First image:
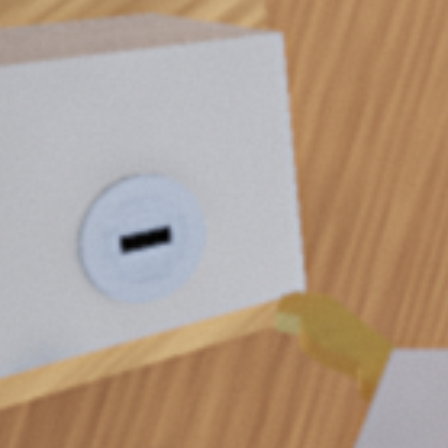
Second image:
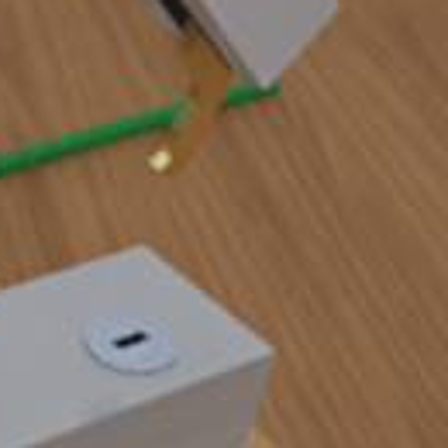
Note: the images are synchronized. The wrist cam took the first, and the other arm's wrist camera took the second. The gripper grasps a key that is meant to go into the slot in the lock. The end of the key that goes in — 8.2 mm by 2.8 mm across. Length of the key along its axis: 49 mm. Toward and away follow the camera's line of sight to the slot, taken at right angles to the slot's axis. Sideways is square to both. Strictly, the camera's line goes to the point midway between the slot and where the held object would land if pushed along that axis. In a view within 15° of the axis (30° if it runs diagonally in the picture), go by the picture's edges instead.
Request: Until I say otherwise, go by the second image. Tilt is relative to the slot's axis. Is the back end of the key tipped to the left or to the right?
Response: right
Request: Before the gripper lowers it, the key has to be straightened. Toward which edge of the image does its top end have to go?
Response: Left
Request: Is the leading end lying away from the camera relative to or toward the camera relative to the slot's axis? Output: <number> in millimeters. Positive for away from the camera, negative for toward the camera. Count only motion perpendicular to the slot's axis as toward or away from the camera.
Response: 0
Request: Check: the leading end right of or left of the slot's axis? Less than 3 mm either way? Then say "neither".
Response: neither
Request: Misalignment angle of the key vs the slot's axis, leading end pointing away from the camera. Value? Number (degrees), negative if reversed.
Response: 9
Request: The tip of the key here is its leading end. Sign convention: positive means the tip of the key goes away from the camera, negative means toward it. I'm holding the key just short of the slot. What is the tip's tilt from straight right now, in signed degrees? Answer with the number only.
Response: 9
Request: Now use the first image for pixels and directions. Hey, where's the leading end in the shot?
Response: (288, 301)
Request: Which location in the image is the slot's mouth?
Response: (146, 239)
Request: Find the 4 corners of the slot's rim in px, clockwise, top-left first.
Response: (118, 236), (170, 224), (172, 243), (120, 255)
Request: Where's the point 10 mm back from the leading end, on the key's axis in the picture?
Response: (333, 337)
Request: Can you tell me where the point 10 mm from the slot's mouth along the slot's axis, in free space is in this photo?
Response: (177, 252)
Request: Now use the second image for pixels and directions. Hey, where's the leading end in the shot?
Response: (164, 172)
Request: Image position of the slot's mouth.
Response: (130, 340)
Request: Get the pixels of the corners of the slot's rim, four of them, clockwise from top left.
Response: (110, 342), (141, 331), (150, 339), (119, 350)
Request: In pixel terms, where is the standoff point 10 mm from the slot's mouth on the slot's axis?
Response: (139, 303)
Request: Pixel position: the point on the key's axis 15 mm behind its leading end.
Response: (193, 115)
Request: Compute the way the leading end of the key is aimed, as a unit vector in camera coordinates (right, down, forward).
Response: [-0.21, 0.63, 0.75]
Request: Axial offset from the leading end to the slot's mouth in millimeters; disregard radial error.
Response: 42 mm
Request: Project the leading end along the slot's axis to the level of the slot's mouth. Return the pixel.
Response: (126, 340)
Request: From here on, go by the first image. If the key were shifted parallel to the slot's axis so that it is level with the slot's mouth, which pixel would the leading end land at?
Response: (140, 238)
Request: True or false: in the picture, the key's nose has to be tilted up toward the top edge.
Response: False
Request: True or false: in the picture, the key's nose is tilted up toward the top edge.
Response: True
